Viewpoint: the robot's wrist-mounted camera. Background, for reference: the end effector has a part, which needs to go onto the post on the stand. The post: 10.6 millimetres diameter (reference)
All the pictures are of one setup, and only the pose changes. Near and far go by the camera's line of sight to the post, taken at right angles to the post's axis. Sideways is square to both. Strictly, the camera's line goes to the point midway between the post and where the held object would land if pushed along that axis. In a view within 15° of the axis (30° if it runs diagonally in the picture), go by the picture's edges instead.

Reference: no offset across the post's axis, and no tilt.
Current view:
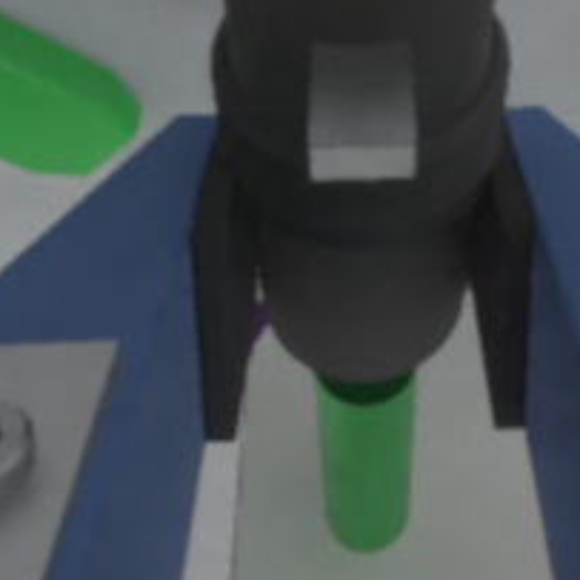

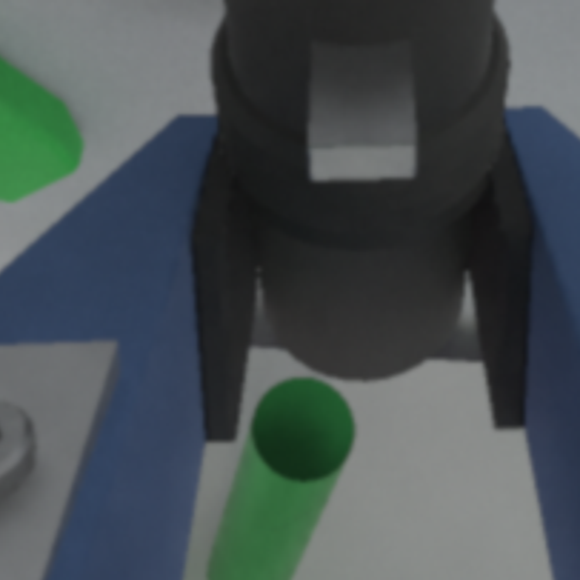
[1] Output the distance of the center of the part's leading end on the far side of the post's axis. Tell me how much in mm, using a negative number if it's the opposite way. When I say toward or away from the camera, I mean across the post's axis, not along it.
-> 4.1
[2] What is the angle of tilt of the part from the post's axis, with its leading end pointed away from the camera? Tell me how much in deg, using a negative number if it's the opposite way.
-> 5
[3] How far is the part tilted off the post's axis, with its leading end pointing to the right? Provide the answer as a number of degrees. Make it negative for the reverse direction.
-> 11

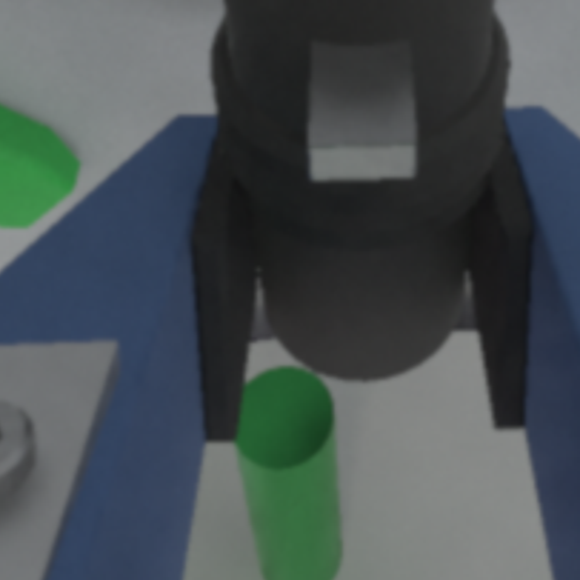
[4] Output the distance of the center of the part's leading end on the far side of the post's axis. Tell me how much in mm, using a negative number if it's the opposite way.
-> 1.7
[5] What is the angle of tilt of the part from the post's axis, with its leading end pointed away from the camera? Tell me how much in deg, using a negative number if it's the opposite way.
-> 0
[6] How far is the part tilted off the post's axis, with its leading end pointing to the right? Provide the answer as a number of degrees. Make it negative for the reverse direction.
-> 0

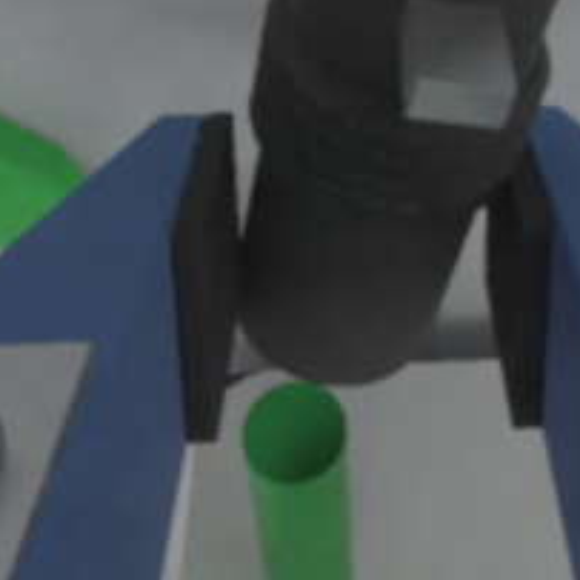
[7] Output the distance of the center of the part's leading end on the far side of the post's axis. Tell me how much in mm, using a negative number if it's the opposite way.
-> 1.6
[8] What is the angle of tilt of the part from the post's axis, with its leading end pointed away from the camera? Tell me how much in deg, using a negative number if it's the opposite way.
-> -1
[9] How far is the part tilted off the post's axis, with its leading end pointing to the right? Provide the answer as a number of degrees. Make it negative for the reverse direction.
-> -12

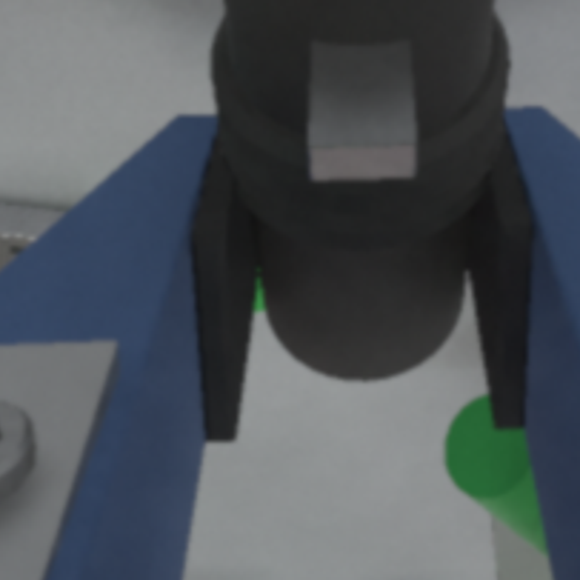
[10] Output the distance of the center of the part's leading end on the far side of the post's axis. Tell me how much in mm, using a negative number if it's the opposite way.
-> 3.3
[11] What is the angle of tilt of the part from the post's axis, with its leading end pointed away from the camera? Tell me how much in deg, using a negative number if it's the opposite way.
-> 18
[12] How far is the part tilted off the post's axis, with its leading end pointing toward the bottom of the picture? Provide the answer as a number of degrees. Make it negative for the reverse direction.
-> 21

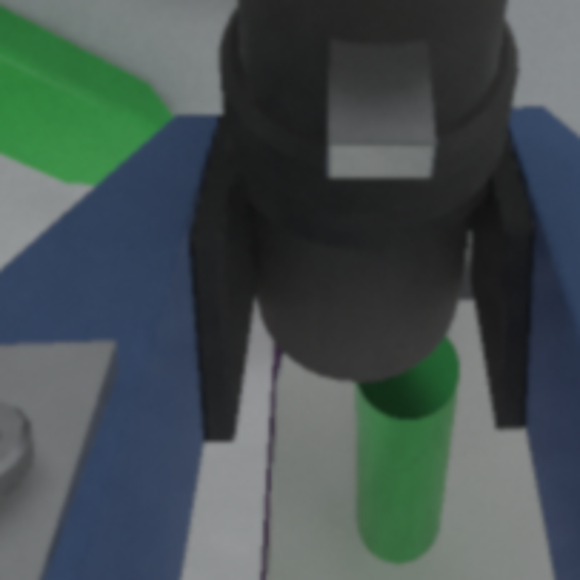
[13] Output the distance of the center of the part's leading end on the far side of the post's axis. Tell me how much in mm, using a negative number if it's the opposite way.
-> 0.5
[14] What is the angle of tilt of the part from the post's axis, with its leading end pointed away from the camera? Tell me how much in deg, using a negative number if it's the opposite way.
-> 0
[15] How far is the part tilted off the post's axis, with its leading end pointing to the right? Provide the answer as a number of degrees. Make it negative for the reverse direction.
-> -2

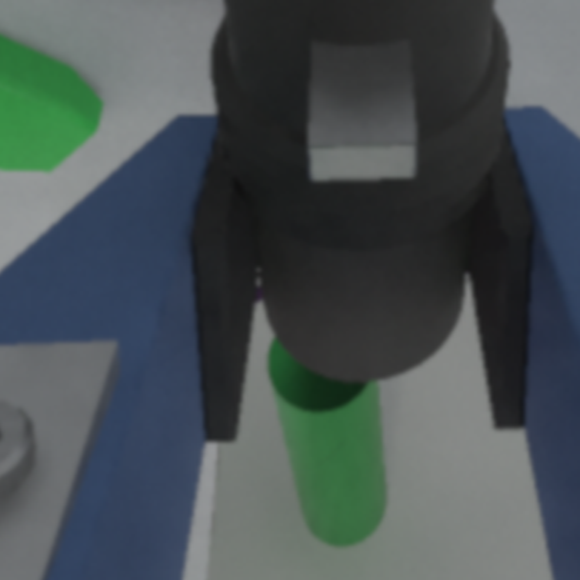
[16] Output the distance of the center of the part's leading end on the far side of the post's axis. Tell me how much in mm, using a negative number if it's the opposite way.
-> 1.3
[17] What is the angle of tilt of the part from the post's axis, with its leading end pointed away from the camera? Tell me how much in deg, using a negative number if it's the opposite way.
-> -2
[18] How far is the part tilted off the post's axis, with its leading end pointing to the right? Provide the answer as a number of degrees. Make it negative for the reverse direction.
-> -2
